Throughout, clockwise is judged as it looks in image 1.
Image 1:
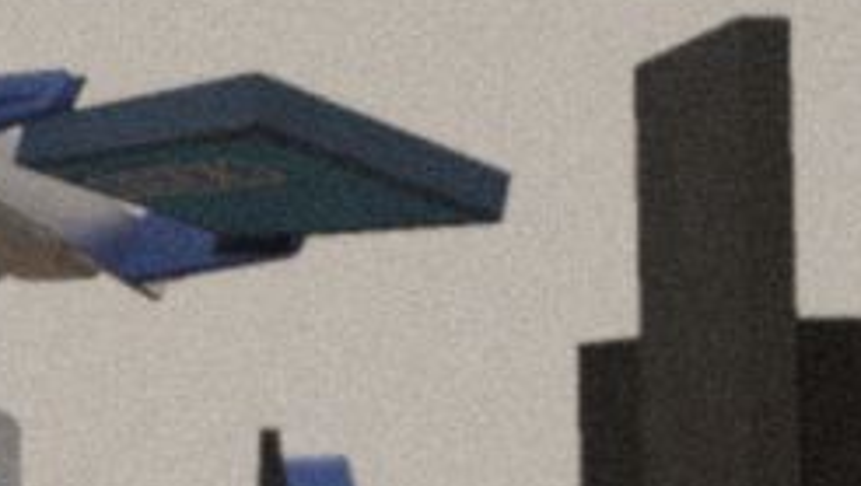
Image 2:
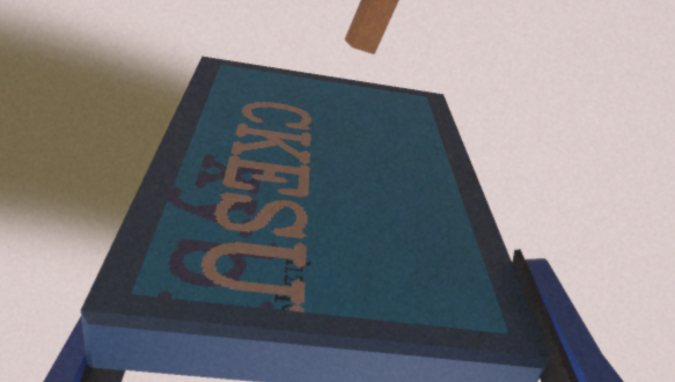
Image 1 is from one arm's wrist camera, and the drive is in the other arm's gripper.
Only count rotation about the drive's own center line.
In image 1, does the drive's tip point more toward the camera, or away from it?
toward
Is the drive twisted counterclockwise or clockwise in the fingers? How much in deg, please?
12° counterclockwise
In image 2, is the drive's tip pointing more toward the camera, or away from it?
away
